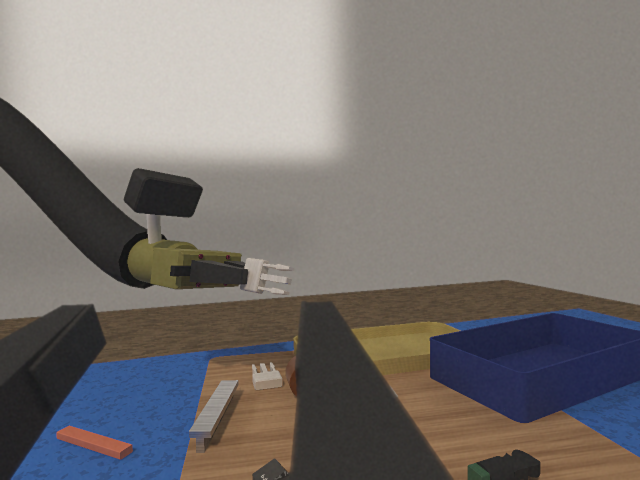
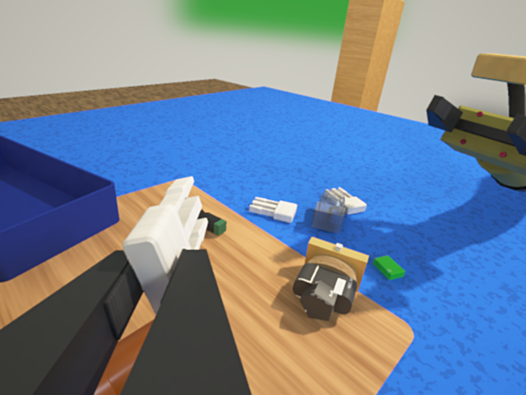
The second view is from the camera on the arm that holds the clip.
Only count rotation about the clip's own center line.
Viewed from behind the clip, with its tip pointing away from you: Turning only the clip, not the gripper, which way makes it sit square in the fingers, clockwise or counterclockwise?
clockwise
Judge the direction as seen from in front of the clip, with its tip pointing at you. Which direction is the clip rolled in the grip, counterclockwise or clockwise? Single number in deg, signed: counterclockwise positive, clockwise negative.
-10.8
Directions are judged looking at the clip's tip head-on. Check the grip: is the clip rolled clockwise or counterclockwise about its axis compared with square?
clockwise
